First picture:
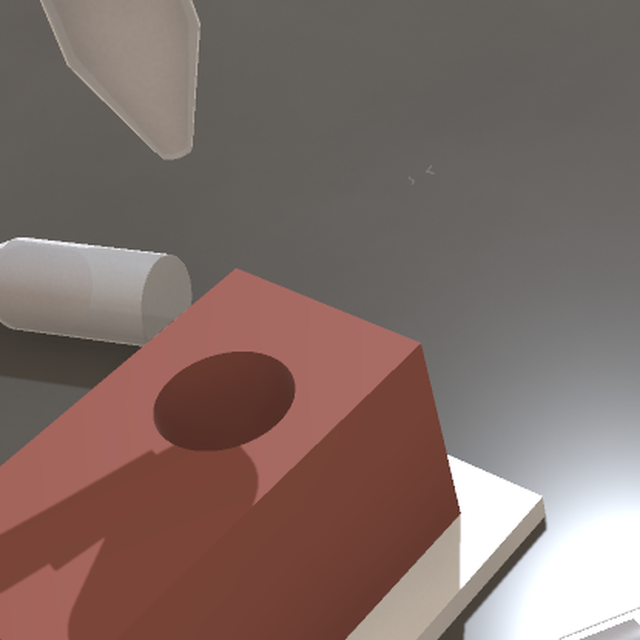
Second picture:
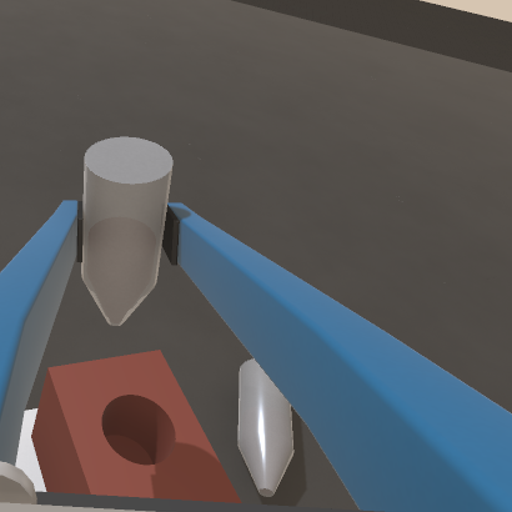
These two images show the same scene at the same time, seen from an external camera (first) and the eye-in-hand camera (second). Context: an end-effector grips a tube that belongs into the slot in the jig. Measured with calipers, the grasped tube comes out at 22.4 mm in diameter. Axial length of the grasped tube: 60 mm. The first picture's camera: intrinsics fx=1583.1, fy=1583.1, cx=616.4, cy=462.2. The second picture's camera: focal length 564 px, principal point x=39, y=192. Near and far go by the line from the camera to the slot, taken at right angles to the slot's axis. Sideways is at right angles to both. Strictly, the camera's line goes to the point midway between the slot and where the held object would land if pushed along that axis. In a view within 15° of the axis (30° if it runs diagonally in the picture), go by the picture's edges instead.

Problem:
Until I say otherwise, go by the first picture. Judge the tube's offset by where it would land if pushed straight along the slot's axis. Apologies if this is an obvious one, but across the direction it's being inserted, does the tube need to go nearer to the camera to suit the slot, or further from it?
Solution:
nearer
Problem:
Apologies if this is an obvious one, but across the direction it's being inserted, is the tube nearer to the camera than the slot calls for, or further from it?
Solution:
further
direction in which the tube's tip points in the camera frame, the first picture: [0.18, 0.77, 0.61]
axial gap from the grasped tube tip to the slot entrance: 40.0 mm
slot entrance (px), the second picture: x=138, y=428
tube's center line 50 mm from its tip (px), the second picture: x=125, y=191
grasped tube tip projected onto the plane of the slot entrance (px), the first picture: x=236, y=326
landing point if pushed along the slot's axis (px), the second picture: x=90, y=393
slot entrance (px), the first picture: x=224, y=399
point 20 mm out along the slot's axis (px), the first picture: x=193, y=316
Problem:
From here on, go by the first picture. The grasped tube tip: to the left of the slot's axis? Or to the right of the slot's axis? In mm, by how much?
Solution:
right, 6.5 mm
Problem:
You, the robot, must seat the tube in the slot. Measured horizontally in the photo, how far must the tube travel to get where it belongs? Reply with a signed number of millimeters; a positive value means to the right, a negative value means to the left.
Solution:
-6.5 mm
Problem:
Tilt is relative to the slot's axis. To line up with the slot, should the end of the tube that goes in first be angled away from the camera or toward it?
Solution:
away
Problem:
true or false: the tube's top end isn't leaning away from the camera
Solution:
false
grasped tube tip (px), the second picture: x=115, y=319
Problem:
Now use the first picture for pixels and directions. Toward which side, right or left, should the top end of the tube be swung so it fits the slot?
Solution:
right
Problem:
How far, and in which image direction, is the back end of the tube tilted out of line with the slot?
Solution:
2.1° to the left
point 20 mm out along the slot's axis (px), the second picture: x=153, y=394
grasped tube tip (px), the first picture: x=176, y=151
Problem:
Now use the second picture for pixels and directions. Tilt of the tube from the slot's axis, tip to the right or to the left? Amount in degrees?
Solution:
right, 8.9 degrees
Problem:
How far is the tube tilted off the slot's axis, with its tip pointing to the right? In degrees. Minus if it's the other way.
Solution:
8.9
